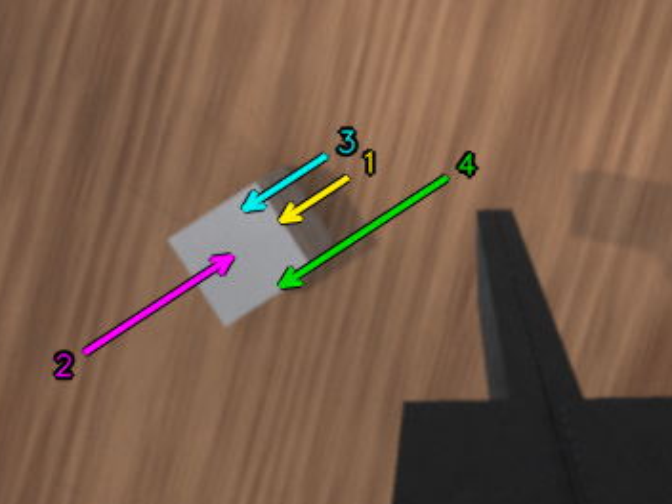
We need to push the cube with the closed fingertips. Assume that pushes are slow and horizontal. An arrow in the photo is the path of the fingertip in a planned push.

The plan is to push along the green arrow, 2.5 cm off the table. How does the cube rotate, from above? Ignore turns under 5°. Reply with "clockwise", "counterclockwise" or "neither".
clockwise
